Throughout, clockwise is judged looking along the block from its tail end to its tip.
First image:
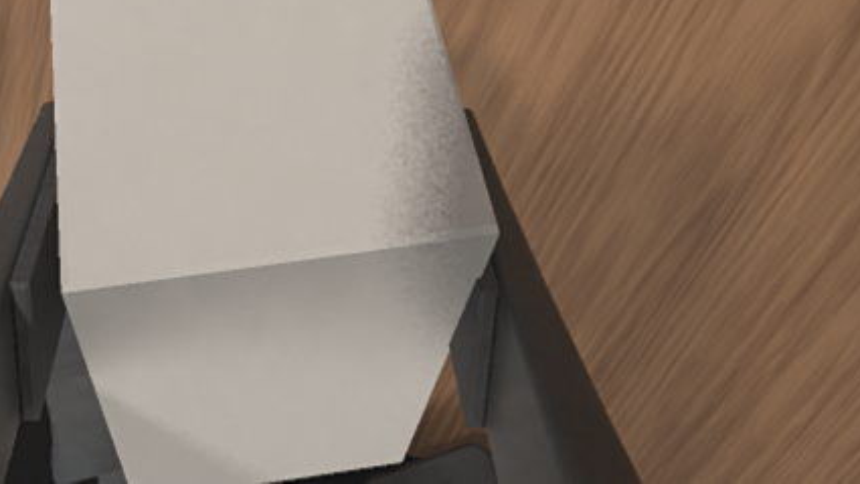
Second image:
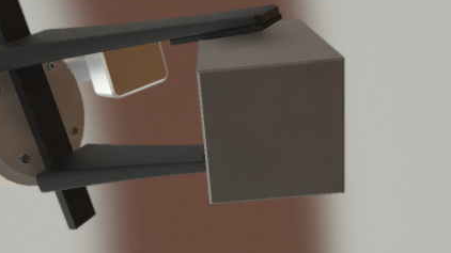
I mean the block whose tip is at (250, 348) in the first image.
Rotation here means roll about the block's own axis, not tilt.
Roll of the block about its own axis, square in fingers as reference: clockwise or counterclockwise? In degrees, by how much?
9° counterclockwise

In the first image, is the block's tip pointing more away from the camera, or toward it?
away

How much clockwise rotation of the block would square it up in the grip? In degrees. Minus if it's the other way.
9
